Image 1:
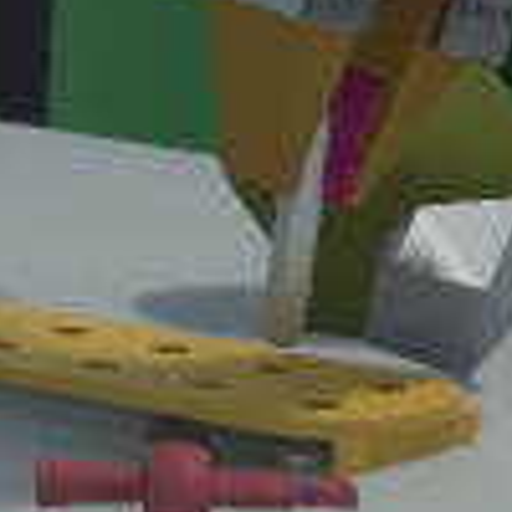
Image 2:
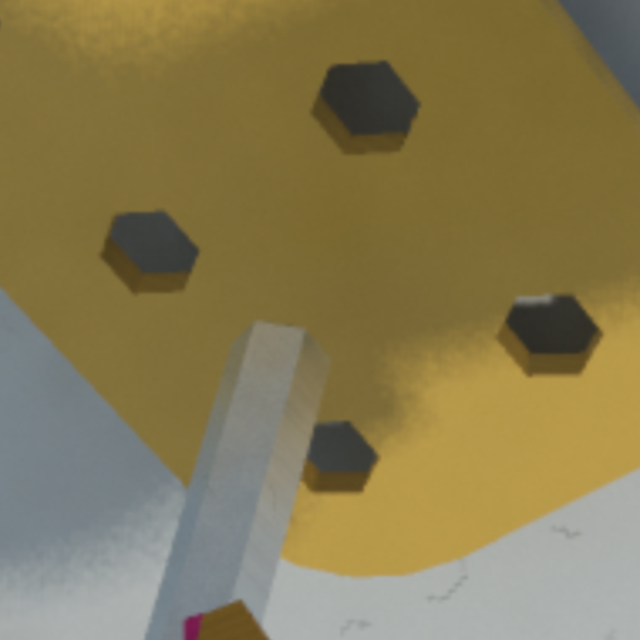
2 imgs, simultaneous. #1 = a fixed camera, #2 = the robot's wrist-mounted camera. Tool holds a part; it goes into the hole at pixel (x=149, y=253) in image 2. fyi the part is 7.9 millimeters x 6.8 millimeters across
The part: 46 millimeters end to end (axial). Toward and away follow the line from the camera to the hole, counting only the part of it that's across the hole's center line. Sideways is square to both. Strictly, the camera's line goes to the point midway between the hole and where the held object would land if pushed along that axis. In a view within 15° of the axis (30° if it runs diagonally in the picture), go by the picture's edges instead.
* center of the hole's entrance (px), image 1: (205, 384)
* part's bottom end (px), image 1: (280, 339)
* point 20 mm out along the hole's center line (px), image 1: (211, 273)
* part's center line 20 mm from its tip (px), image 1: (294, 241)
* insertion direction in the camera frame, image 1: [-0.05, 0.99, 0.15]
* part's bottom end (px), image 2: (282, 346)
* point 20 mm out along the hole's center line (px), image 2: (80, 388)
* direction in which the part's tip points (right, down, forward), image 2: [0.23, -0.83, 0.50]
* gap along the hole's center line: 9 mm
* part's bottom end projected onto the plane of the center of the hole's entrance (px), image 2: (304, 290)
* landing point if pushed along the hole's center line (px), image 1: (277, 386)
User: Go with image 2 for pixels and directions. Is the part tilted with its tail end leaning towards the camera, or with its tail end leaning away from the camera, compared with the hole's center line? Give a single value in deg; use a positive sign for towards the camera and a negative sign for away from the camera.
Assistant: -21
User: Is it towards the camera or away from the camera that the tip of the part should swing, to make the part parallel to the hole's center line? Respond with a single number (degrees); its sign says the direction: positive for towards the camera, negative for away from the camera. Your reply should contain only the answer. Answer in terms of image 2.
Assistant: -21
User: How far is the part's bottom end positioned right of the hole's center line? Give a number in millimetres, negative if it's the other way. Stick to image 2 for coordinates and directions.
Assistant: 13
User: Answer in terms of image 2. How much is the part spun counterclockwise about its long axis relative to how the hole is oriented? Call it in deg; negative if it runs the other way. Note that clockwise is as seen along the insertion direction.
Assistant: -13
